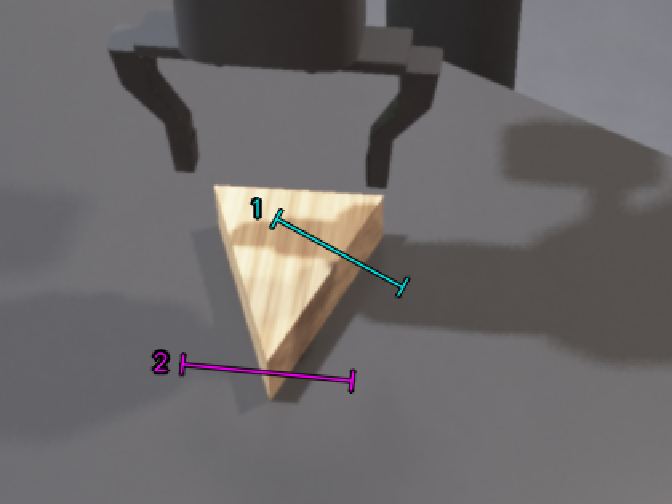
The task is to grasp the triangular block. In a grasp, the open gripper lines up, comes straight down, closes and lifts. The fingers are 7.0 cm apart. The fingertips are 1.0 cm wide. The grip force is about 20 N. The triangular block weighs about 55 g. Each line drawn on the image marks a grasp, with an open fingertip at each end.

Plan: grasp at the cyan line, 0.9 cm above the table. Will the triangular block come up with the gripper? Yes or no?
No
